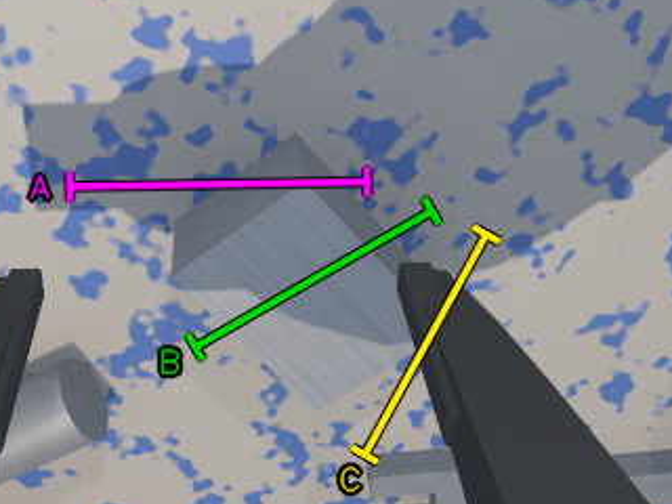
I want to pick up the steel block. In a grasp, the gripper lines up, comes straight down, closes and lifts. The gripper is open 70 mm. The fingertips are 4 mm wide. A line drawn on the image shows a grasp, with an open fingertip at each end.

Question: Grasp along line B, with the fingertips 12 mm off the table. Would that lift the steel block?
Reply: Yes.
